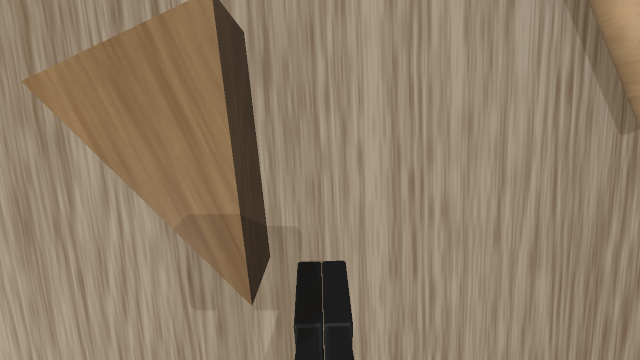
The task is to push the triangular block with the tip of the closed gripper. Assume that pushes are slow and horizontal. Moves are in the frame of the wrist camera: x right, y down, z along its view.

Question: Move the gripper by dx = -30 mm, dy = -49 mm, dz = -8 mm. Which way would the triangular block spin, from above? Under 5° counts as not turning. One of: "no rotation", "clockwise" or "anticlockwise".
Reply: no rotation
